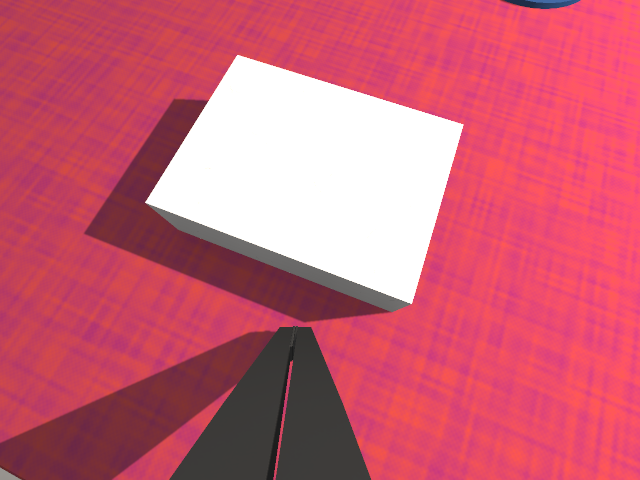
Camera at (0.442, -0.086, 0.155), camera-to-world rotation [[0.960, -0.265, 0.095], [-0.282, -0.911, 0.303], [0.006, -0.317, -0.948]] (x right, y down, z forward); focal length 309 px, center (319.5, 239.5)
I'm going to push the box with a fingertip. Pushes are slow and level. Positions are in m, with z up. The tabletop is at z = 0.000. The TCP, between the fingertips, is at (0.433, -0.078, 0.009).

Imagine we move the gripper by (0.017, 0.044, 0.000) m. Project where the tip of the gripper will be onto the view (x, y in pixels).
(305, 234)

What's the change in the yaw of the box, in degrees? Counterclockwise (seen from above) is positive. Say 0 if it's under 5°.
0

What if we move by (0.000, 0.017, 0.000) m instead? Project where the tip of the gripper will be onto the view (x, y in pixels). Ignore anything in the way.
(286, 296)
